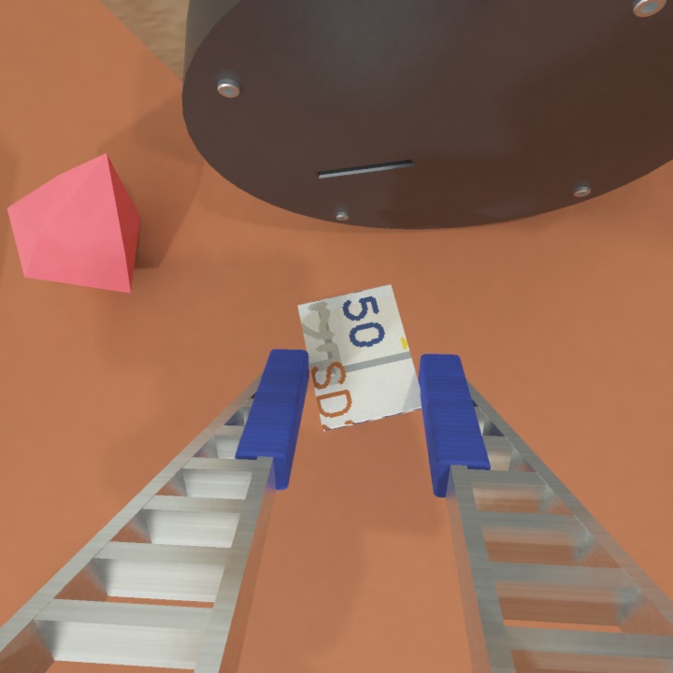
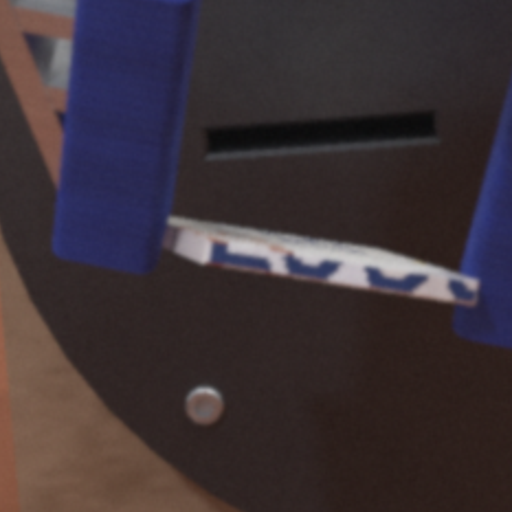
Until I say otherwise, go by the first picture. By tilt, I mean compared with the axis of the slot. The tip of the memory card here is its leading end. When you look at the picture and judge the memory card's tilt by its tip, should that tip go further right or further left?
The tip should go further right.
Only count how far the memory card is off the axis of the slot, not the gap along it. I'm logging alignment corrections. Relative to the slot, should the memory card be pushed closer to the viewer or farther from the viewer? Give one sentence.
It should be pushed closer to the viewer.
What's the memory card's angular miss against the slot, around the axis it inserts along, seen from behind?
16 degrees clockwise
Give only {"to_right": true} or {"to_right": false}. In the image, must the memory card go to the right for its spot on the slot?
{"to_right": true}
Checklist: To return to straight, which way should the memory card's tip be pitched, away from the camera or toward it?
The tip should be pitched 13° toward the camera.
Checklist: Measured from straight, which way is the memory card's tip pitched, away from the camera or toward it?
The tip is pitched 13° away from the camera.
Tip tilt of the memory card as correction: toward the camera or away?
As correction, the tip should be tilted 13° toward the camera.
